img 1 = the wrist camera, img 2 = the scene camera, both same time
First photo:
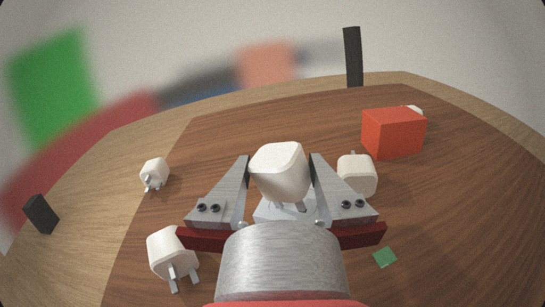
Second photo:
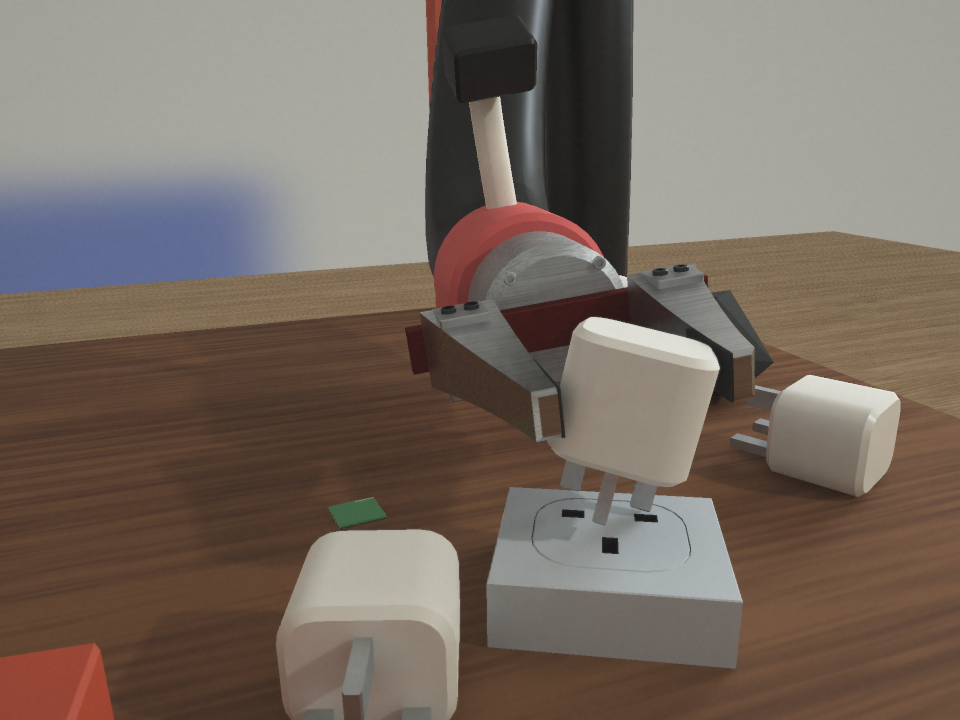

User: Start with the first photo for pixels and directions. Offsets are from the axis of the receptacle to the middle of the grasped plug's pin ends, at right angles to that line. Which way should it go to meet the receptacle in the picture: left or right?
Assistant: Left
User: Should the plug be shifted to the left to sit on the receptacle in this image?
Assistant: Yes
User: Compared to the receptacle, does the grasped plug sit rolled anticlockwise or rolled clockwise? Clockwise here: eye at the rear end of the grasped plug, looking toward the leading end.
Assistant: Clockwise
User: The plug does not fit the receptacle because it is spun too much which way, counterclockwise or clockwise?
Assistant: clockwise
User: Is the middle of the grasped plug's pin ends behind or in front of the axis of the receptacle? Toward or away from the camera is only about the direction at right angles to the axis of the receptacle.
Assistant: In front
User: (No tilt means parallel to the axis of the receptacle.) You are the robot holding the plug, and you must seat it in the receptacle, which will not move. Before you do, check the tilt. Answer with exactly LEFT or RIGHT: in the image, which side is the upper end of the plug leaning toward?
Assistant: LEFT
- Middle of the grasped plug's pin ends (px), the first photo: (294, 200)
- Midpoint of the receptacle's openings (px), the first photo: (293, 201)
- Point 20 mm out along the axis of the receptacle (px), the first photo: (291, 185)
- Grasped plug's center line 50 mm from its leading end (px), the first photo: (274, 158)
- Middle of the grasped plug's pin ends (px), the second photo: (601, 509)
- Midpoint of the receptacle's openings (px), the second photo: (609, 531)
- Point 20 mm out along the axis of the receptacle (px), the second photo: (612, 470)
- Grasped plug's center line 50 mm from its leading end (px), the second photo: (644, 349)
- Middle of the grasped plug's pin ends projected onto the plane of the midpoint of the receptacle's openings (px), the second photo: (601, 525)
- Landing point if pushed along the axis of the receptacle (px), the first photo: (295, 204)
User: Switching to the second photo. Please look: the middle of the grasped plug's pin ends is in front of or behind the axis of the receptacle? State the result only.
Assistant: Behind
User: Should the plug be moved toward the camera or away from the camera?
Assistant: toward the camera
